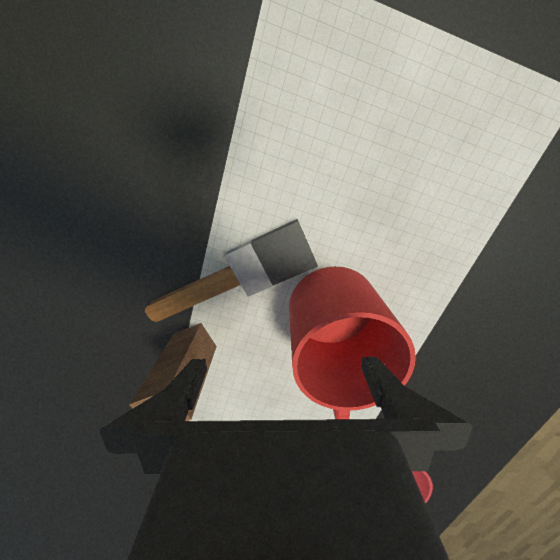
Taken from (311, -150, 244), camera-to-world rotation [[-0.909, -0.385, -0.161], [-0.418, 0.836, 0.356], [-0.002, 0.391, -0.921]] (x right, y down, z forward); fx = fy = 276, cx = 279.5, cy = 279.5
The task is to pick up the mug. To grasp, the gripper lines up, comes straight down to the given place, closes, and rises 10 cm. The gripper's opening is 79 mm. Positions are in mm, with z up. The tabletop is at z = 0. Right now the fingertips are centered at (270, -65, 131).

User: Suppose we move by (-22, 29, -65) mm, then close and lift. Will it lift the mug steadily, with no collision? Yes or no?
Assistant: Yes

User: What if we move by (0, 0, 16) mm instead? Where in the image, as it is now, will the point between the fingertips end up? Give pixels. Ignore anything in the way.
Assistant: (284, 386)

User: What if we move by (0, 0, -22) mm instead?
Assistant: (283, 337)
